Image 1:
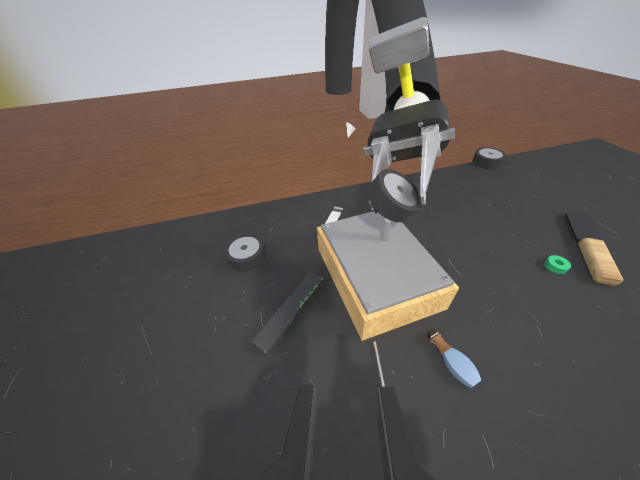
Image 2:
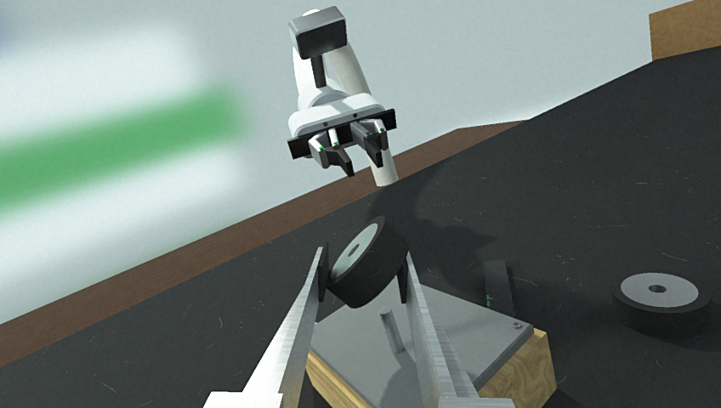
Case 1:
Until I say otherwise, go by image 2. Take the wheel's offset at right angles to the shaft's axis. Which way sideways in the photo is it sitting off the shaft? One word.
right

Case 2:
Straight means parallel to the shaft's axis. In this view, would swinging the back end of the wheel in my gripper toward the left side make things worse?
Yes

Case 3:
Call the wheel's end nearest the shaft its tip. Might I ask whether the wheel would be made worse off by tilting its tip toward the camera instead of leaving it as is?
Yes

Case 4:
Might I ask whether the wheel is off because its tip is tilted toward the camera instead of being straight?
Yes
